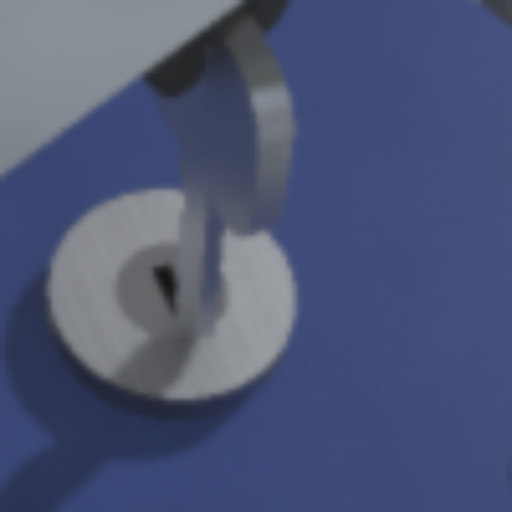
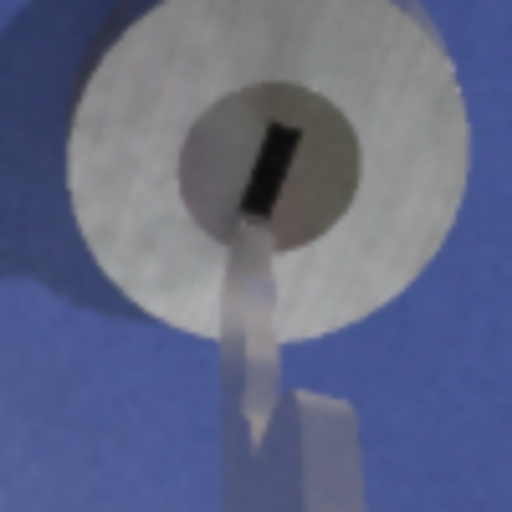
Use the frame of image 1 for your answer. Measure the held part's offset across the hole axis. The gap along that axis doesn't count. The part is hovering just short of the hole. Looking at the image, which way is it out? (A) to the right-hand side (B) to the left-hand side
A
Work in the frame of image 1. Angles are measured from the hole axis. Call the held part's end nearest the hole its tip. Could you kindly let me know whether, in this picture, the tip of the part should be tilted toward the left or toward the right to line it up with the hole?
The tip should be tilted toward the left.
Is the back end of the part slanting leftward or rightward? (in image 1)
It slants leftward.
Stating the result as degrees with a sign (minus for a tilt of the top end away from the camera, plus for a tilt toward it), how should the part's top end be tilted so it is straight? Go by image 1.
-2.1°
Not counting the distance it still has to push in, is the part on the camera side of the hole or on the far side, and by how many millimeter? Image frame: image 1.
On the camera side, 4.2 mm.
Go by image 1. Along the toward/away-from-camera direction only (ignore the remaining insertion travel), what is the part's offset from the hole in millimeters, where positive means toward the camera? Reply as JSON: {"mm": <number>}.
{"mm": 4.2}
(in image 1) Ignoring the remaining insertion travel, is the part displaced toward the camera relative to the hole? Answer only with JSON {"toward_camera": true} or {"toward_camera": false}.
{"toward_camera": true}
